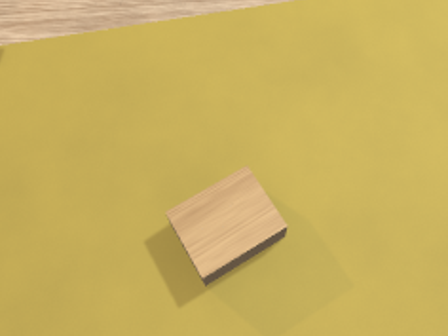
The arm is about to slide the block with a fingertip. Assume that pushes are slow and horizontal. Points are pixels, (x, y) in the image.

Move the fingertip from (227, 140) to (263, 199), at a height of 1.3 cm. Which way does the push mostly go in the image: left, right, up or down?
down

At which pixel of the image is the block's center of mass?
(226, 224)

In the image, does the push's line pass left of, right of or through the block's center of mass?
Right of it

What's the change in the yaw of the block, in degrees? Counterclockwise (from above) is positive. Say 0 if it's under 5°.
-30
